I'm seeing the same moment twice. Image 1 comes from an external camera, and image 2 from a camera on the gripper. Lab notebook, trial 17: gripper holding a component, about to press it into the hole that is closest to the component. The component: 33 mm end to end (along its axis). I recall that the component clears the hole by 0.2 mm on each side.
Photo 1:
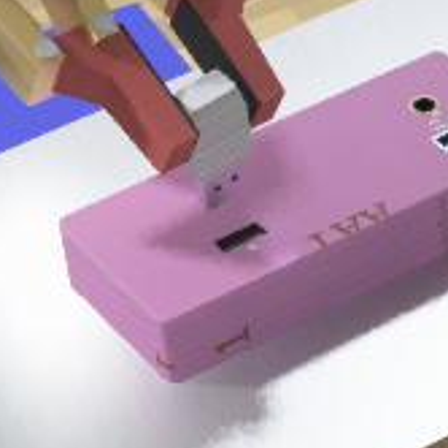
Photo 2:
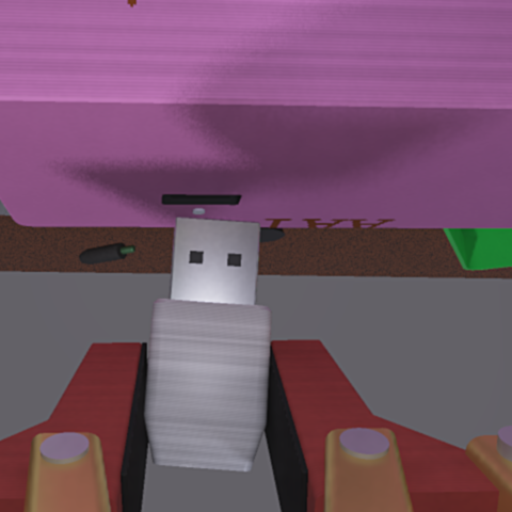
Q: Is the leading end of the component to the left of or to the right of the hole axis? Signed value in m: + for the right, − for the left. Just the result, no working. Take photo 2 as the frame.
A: 0.0024
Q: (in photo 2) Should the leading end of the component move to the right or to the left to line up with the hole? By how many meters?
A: 0.0024 m left
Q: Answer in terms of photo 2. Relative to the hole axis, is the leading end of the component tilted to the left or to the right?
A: Right
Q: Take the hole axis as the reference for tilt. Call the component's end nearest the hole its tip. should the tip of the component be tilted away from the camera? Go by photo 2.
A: yes
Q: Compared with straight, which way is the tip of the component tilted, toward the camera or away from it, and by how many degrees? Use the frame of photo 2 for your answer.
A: Toward the camera, 4.1°
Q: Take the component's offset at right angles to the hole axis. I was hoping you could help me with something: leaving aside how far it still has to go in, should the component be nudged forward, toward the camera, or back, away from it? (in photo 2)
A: back
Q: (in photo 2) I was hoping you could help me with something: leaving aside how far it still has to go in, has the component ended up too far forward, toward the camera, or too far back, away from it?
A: forward
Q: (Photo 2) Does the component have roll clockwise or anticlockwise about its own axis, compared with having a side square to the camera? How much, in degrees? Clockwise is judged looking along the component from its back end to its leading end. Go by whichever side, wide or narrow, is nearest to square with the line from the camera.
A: 1.1 degrees clockwise
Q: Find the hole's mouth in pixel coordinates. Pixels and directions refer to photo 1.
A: (240, 237)
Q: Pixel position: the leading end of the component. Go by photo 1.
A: (223, 195)
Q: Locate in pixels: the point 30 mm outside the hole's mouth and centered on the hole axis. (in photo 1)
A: (227, 134)
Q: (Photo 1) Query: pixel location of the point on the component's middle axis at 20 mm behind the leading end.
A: (212, 133)
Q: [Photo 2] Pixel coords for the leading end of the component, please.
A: (217, 222)
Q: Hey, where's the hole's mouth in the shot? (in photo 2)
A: (201, 199)
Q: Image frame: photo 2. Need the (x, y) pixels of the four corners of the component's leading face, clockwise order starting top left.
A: (175, 215), (260, 221), (257, 228), (176, 222)
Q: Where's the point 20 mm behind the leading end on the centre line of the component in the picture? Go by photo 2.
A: (208, 363)
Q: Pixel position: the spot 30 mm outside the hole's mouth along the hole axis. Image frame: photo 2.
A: (204, 393)
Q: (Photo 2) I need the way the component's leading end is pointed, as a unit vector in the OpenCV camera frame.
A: [0.07, -0.98, 0.19]
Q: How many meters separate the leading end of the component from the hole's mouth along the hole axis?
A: 0.0063 m
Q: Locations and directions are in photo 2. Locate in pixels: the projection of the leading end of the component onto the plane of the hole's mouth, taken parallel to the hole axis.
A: (216, 180)
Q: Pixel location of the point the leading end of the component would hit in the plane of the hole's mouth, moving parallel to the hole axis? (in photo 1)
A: (225, 216)
